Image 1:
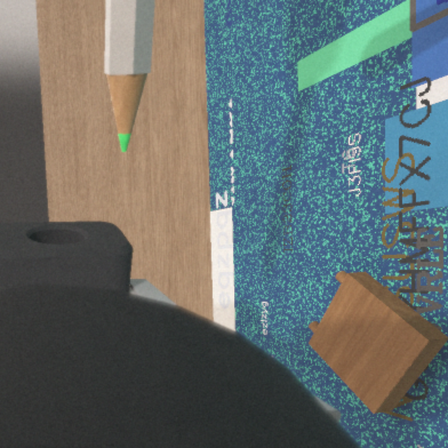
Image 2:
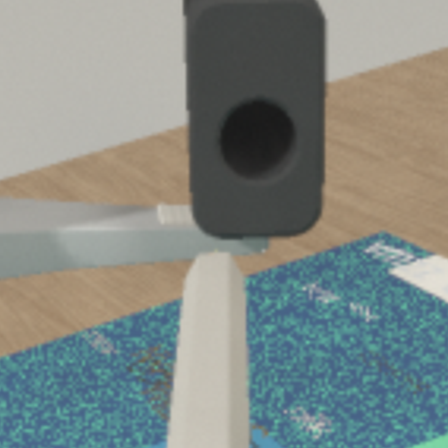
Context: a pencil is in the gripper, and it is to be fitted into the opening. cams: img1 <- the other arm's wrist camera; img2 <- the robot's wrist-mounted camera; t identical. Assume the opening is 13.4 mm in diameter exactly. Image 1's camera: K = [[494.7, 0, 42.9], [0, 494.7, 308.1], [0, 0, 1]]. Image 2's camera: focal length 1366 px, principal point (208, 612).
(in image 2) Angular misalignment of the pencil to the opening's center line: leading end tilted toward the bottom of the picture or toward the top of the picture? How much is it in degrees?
Down, 3 deg
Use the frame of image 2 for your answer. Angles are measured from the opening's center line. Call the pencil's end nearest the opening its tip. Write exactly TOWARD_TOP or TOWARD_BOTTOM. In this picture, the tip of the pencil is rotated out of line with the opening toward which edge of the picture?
TOWARD_BOTTOM
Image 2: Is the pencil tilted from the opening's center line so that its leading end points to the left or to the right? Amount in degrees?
Right, 2 deg
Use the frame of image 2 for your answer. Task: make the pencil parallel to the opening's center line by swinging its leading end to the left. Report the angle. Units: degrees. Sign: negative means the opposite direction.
+2
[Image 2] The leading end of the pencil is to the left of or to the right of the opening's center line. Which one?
Left
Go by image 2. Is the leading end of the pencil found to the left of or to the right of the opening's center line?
Left
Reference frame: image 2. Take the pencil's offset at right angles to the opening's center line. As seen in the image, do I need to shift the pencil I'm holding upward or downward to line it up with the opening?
upward
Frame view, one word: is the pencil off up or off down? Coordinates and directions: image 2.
down
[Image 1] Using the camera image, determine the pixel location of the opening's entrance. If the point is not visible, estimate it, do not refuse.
(57, 234)
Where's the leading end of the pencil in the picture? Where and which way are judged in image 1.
(124, 151)
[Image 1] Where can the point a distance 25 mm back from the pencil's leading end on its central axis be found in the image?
(129, 12)
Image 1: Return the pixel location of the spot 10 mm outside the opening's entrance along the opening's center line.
(58, 192)
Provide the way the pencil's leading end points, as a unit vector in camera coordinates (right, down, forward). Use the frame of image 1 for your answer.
[0.04, 0.88, 0.48]
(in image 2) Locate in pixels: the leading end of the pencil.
(215, 254)
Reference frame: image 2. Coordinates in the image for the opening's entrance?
(258, 142)
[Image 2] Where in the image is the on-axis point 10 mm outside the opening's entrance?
(261, 156)
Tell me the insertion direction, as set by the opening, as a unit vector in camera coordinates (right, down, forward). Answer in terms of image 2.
[-0.02, -0.53, 0.85]
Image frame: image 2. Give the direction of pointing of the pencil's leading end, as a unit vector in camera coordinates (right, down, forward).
[0.02, -0.49, 0.87]
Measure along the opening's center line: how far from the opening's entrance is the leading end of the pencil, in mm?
20 mm
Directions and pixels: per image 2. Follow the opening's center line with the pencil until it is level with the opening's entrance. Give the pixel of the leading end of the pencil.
(212, 218)
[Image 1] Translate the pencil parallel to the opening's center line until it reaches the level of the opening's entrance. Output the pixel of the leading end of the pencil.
(117, 244)
